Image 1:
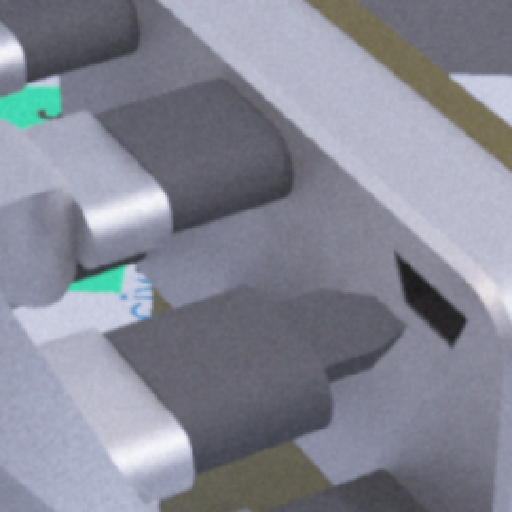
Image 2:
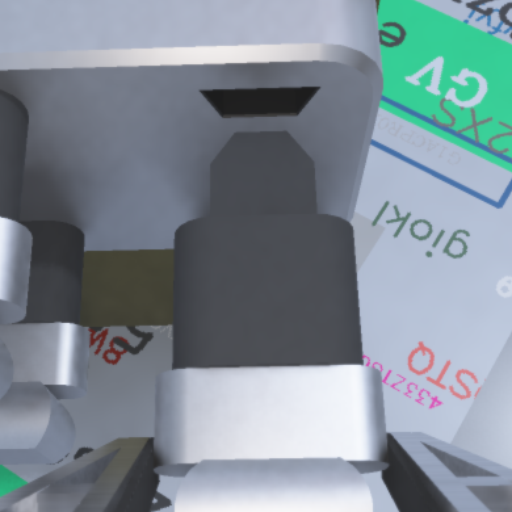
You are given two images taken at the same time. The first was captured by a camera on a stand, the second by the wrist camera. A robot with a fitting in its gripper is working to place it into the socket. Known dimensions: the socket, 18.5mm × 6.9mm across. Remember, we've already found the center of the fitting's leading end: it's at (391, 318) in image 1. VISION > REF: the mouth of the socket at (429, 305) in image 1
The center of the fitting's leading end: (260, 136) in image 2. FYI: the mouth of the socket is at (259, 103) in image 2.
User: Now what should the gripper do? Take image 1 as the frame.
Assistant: It's lined up and straight, so guide it straight in.

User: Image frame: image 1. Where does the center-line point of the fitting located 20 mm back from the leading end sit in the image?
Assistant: (268, 361)

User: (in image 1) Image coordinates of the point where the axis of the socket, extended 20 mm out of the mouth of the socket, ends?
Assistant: (308, 347)

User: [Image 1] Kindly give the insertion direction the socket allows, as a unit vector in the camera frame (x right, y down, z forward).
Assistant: [0.89, -0.29, 0.35]

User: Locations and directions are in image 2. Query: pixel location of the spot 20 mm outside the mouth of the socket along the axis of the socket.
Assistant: (263, 211)

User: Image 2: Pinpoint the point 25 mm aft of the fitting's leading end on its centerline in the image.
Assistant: (265, 278)

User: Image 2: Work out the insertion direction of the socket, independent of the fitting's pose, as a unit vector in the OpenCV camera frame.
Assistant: [-0.01, -0.94, 0.35]

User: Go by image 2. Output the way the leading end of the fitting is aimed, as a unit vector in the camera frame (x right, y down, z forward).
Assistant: [-0.01, -0.94, 0.35]

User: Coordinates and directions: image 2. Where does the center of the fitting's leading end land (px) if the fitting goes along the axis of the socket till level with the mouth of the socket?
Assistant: (259, 103)

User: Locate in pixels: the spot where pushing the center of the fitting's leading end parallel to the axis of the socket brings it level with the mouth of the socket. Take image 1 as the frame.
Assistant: (429, 305)
